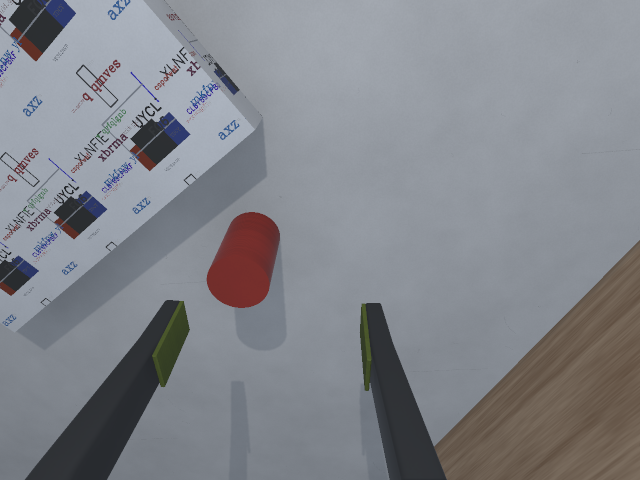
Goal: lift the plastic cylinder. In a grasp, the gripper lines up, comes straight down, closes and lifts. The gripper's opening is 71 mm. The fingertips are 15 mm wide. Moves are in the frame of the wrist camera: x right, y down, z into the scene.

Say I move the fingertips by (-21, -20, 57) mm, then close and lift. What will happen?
It's held firmly, and lifts cleanly.

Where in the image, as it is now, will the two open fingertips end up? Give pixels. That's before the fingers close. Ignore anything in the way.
(183, 260) and (312, 261)
